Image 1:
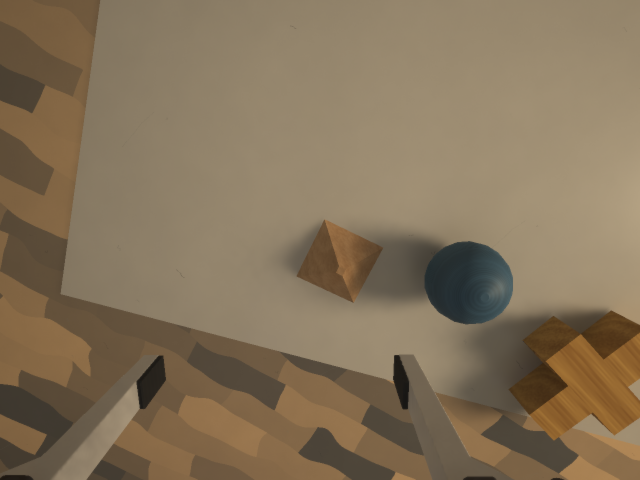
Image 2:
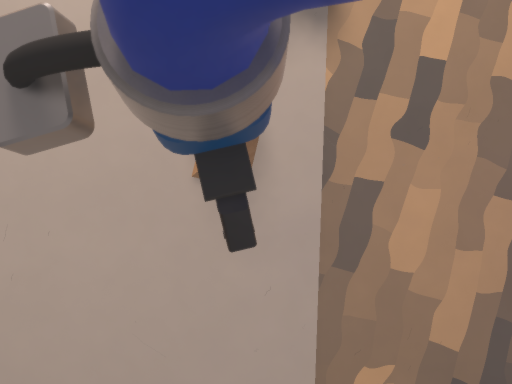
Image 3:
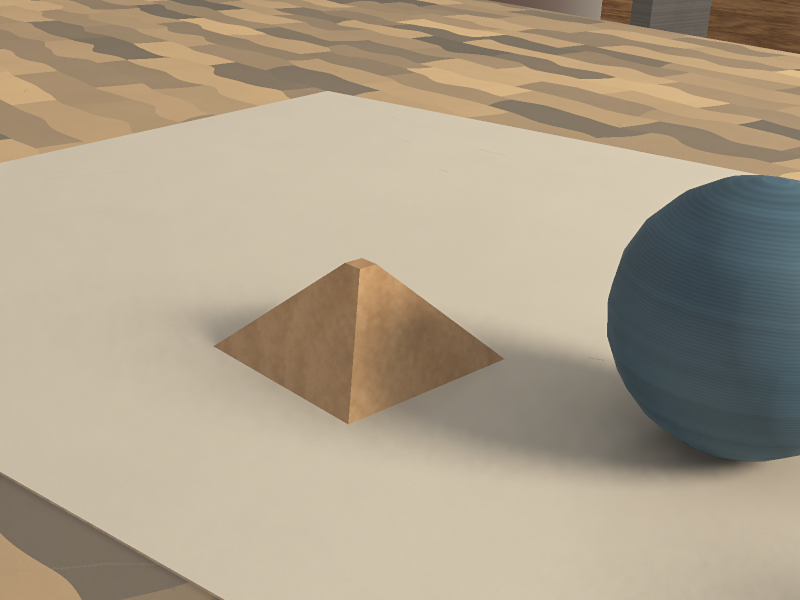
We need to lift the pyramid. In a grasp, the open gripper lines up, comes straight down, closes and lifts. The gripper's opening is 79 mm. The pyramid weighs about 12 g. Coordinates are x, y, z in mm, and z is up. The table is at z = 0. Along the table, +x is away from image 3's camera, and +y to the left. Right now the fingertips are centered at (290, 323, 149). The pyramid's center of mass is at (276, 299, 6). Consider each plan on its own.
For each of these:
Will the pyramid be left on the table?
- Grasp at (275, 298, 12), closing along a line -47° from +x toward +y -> Yes.
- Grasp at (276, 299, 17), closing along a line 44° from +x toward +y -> Yes.
